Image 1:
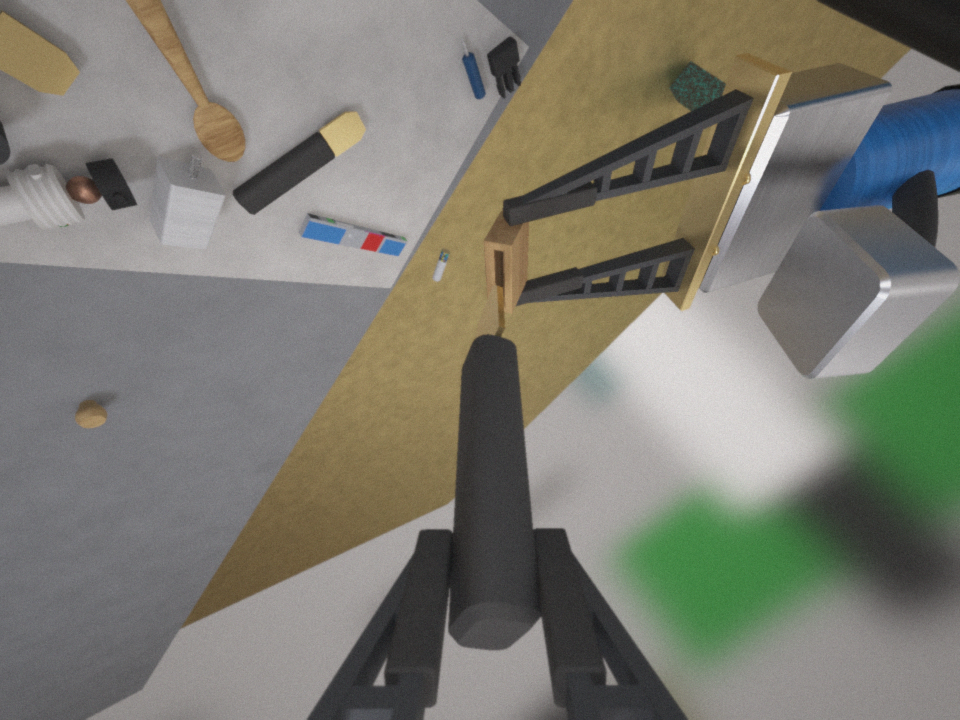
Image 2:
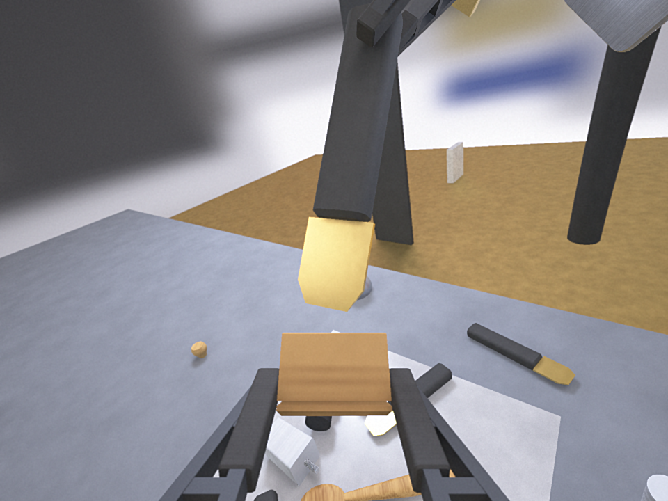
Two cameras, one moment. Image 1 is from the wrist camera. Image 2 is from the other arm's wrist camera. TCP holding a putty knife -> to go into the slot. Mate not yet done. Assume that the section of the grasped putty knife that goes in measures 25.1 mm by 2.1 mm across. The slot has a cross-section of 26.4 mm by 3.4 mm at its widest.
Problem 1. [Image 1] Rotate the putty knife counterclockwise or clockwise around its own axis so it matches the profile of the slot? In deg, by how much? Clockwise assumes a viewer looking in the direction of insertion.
20° counterclockwise
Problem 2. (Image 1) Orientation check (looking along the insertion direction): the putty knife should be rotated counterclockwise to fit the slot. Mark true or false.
True
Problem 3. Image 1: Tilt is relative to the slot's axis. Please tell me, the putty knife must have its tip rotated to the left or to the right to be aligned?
To the right.
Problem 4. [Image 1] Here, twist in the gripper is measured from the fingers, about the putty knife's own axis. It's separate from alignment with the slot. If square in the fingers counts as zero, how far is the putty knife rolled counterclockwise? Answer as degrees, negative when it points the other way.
-20
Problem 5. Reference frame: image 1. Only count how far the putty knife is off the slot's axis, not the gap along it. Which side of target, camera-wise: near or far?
Far.
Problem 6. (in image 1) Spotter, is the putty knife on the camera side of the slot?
No
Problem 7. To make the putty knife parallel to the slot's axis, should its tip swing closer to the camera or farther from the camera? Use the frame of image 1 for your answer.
Closer
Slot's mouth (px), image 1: (498, 280)
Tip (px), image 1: (487, 302)
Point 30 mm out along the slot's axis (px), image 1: (470, 335)
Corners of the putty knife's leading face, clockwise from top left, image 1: (493, 284), (496, 285), (482, 319), (479, 318)
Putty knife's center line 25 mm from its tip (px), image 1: (488, 343)
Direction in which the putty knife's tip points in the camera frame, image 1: [0.00, -0.67, 0.75]
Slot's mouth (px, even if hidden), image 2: (334, 335)
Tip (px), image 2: (326, 307)
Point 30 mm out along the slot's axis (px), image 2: (334, 255)
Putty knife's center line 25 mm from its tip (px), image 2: (337, 238)
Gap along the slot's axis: 0.010 m
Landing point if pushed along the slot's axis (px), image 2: (325, 336)
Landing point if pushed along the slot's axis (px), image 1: (496, 285)
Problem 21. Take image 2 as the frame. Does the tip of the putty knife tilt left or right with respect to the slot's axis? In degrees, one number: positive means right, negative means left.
-9
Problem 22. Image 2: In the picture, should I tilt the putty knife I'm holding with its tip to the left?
No
